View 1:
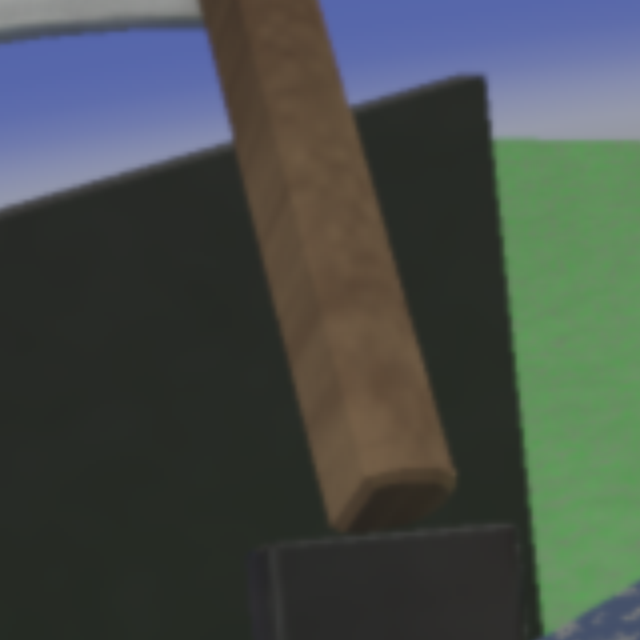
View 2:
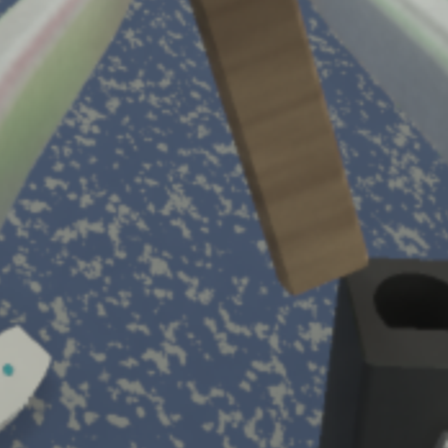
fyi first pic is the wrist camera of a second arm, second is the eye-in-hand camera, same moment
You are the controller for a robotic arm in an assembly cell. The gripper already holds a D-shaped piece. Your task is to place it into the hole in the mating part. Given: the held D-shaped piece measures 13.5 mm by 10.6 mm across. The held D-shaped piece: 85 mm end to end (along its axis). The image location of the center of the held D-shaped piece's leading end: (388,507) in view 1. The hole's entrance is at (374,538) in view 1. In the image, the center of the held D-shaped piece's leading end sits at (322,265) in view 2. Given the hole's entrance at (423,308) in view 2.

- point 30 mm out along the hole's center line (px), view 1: (342,192)
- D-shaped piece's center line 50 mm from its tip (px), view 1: (271,71)
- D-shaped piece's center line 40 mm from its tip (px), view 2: (257,46)
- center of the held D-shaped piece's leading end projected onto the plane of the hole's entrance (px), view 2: (320,284)
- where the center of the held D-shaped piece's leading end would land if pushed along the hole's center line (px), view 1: (391,542)
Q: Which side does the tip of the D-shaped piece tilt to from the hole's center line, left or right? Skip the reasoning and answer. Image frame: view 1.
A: right
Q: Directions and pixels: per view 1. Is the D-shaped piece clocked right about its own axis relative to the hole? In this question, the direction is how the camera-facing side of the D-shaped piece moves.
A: yes
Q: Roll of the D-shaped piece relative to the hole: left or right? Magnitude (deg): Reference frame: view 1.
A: right, 12.3°
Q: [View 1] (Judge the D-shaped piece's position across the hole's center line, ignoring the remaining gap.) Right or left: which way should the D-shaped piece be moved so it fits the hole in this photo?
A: left
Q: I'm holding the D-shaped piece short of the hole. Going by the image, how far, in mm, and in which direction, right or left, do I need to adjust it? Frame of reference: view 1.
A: 1.5 mm, left
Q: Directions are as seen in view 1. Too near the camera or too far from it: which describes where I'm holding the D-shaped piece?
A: Too far from it.
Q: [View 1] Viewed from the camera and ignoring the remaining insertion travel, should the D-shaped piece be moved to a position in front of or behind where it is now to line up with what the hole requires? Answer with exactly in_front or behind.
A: in_front
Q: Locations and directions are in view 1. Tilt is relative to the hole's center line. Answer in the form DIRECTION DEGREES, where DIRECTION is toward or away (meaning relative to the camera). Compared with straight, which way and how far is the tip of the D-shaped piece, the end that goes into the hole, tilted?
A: toward 17.8
